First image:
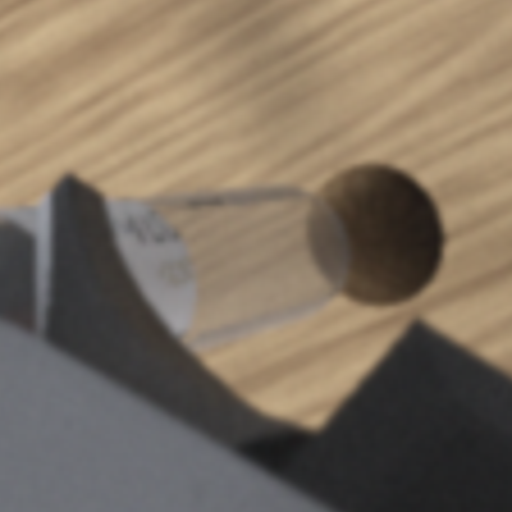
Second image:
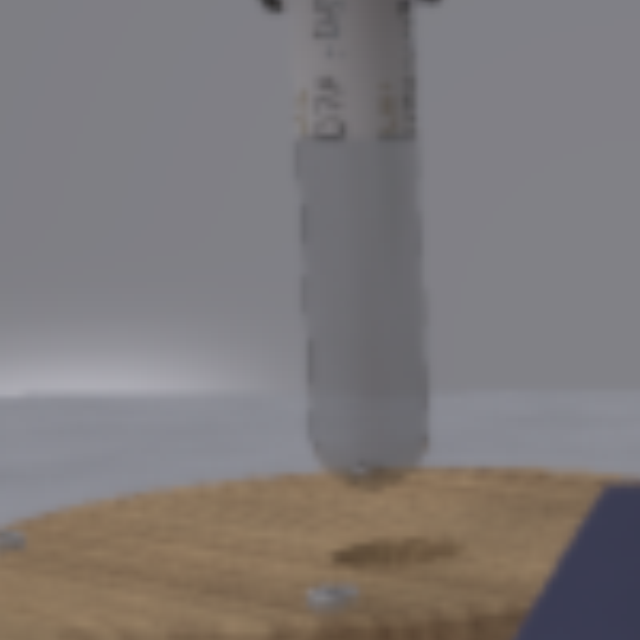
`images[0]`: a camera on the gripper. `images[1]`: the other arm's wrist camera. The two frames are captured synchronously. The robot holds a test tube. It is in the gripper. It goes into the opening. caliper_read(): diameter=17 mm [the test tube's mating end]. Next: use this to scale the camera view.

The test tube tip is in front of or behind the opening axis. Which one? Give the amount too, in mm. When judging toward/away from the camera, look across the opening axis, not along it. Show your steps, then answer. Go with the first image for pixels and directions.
The first image: leading end at [304, 247], opening at [374, 234]
The second image: leading end at [372, 487], opening at [398, 552]
Let g be the gap along the axis, d the offset away from the first image's camera, and s the offset downward in the first image
s ≈ -0.2 mm
In the first image it looks 9.0 mm out along the axis: 0.33 g + 0.94 d = 9.0
In the second image it looks 9.4 mm out along the axis: 0.98 g + 0.17 d - 0.1 s = 9.4
Solving: g = 8.4 mm, d = 6.6 mm
=> 6.6 mm behind
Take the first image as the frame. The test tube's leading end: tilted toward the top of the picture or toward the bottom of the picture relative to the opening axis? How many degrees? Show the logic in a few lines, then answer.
Leading end at [304, 247]
50 mm back along its center line: [118, 284]
If it were straight, that would be at [120, 285]
The difference has a component of 1.8 px toward the top of the picture
At about 10.25 px/mm, that's 1.8 / 10.25 = 0.2 mm
Its back end leans asin(0.2 / 50) = 0° that way
=> 0 degrees
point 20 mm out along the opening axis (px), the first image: [319, 246]
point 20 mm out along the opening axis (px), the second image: [392, 411]
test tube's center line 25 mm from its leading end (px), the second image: [365, 312]
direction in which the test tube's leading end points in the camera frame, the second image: [0.03, 1.00, 0.08]
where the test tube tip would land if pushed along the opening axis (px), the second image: [375, 545]
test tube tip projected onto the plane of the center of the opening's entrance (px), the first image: [328, 242]
